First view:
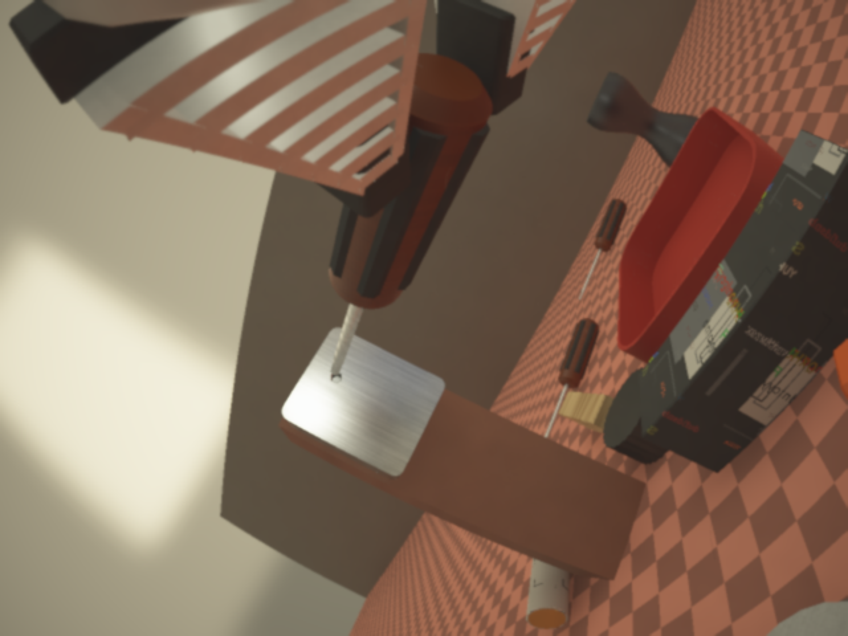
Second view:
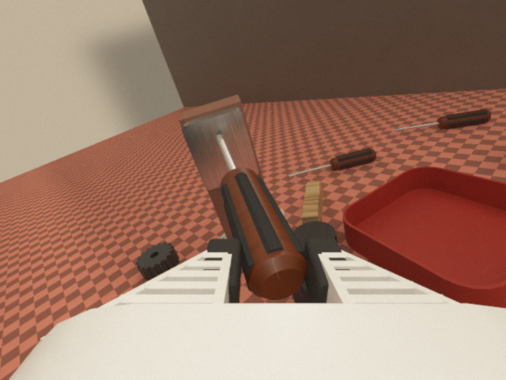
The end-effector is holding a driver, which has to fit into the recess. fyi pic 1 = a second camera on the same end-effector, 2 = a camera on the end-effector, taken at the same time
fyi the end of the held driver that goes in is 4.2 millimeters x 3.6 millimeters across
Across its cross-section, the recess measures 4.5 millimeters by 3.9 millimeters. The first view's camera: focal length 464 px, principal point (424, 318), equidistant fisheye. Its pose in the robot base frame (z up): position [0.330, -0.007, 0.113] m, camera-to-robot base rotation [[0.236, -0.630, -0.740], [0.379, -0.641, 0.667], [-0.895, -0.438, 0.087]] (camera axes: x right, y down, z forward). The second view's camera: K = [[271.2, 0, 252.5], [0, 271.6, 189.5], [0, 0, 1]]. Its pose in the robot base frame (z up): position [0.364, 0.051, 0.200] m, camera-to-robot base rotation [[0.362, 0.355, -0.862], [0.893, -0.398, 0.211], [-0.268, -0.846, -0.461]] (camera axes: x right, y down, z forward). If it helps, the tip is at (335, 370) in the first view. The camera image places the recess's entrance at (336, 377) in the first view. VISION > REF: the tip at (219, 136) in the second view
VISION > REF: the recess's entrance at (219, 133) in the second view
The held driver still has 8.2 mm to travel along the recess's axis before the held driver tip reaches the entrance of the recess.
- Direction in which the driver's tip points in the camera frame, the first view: [-0.29, 0.46, 0.84]
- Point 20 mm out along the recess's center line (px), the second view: (219, 141)
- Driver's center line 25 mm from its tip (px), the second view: (225, 151)
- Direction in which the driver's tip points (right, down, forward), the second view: [-0.26, -0.52, 0.82]
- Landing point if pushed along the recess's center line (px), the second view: (219, 133)
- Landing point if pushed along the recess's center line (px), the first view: (336, 377)
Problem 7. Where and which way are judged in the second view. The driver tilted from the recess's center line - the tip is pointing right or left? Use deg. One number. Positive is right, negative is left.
-8.4
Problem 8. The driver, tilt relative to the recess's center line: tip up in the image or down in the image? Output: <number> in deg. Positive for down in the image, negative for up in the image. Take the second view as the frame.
-5.3
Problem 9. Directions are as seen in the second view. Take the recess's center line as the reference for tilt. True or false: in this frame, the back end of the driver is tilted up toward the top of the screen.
False
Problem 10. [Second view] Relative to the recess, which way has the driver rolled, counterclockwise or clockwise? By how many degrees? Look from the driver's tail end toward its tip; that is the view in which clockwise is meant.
Unclear from this view: probably between 31.0° clockwise and 0.0°. I'd look again from closer, or from another side.
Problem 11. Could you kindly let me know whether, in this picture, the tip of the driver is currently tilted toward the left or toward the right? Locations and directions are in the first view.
The tip is tilted toward the left.
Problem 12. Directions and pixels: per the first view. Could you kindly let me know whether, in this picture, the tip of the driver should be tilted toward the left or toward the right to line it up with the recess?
The tip should be tilted toward the right.
